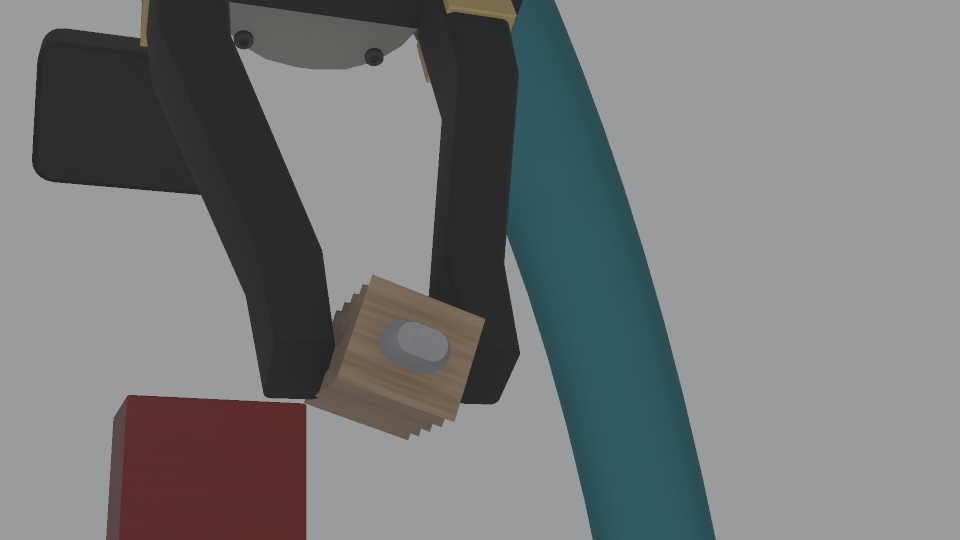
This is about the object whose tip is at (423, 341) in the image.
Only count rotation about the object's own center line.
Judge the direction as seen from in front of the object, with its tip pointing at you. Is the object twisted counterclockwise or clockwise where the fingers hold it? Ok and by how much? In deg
18° clockwise
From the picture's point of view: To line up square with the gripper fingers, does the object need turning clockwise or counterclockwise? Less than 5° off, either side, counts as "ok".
Counterclockwise
